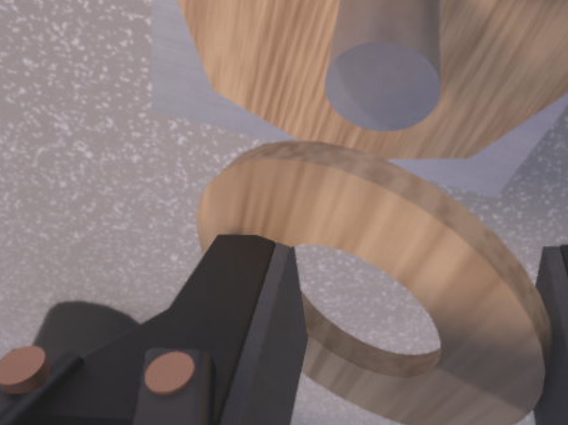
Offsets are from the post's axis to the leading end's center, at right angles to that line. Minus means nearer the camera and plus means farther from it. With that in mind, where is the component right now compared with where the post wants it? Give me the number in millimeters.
-2 mm
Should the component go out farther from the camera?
Yes
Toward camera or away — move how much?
2 mm away from the camera.
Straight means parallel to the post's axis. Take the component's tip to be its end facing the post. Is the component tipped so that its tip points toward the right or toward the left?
Its tip points toward the right.
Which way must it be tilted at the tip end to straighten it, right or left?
left
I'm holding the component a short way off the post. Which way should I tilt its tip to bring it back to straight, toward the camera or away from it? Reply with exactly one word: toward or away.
toward
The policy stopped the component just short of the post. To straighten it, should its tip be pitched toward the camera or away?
Its tip should be pitched toward the camera.
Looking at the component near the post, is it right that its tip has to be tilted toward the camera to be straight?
Yes
